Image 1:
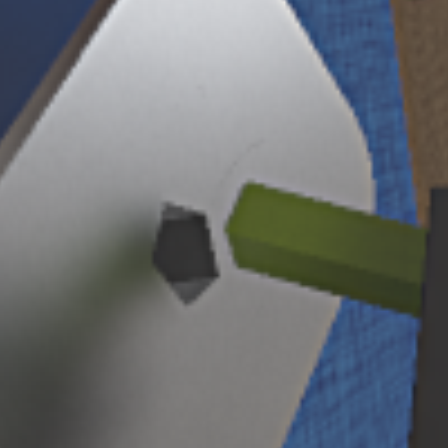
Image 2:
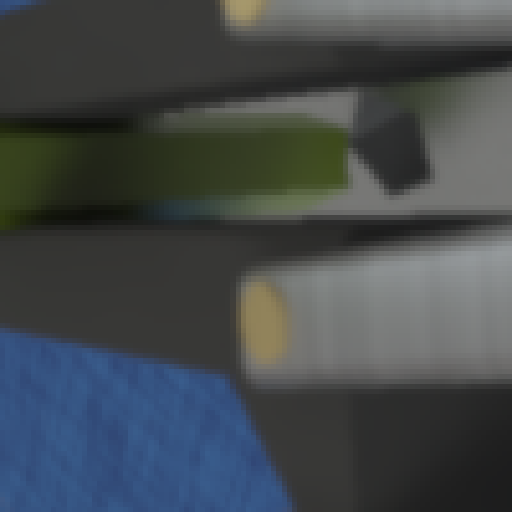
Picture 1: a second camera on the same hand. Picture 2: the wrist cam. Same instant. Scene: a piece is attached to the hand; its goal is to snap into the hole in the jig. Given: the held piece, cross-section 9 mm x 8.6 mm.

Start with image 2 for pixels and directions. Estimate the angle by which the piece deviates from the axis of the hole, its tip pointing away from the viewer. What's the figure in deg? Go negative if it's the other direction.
17

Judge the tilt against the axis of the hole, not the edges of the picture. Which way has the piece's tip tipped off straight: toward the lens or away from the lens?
Away from the lens, by 17°.

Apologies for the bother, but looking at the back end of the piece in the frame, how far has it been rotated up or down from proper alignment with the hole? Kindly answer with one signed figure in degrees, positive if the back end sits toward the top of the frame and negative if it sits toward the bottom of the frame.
+17°

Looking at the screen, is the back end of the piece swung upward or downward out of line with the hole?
upward

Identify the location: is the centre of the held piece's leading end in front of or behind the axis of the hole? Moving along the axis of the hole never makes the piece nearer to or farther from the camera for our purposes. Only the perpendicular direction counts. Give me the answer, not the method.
behind

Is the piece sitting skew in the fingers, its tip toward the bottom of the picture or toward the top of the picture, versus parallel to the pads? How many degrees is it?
0°

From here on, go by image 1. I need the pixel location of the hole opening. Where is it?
x=186, y=252

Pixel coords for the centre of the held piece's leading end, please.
x=243, y=220

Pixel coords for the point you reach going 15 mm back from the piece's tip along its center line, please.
x=381, y=257

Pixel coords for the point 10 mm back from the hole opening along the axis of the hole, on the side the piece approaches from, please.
x=270, y=239

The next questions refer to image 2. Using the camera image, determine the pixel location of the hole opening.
x=389, y=145

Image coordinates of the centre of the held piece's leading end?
x=318, y=159

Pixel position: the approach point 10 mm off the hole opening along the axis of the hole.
x=313, y=190

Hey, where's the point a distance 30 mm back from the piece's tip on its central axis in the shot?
x=85, y=170

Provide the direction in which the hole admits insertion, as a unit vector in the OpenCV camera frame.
[0.76, -0.41, 0.51]

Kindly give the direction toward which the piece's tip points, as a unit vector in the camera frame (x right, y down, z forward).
[0.73, -0.04, 0.68]

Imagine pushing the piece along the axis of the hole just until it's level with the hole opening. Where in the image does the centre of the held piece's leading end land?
x=354, y=139

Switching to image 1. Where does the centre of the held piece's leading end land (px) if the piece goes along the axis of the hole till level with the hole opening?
x=204, y=226

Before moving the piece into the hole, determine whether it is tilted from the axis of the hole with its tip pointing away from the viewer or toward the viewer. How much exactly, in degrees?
toward, 8°
